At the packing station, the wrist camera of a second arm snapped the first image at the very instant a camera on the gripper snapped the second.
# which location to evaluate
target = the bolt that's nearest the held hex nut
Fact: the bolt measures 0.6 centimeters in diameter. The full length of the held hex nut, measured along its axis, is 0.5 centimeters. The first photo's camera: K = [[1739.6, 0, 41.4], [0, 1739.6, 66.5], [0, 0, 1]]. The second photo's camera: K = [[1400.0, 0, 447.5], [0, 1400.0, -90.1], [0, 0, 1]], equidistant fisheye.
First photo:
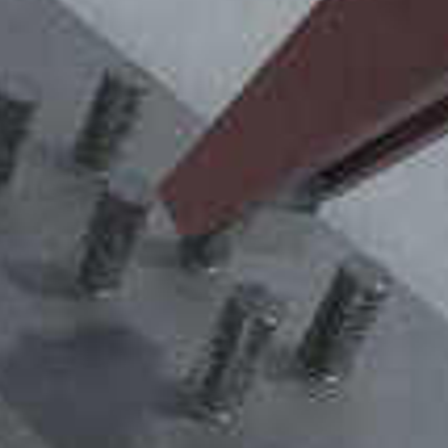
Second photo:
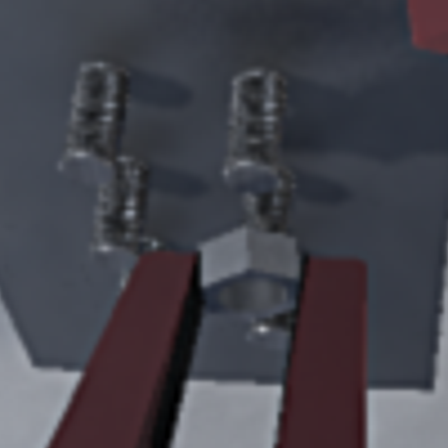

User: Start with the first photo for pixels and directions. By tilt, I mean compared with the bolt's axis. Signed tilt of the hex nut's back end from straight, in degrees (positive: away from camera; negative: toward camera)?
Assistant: -7°

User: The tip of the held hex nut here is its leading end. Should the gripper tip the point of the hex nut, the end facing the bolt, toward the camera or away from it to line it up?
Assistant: Toward the camera

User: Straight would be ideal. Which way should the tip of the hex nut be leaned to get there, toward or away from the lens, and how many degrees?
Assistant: Toward the lens, 7°

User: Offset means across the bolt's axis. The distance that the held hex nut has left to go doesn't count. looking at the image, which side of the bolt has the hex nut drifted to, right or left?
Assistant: left

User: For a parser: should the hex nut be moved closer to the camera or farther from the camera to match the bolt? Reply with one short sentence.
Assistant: It should be moved closer to the camera.
